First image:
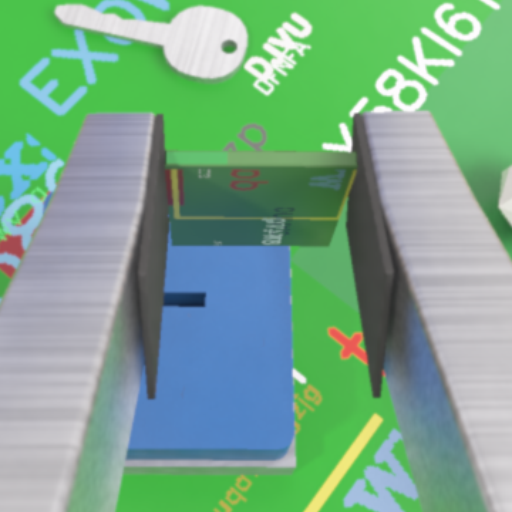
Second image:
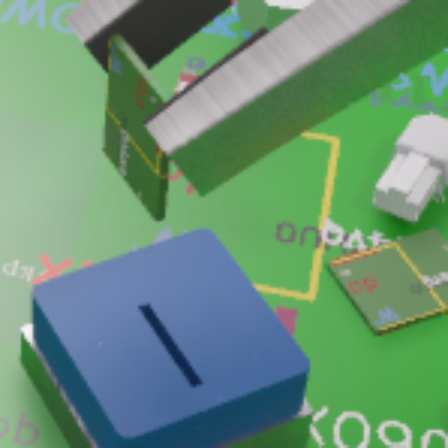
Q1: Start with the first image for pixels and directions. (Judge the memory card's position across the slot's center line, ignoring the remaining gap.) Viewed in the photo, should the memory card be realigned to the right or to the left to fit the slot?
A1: Left
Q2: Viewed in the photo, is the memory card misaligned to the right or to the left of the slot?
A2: Right
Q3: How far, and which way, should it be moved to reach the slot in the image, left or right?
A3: 19.5 mm left
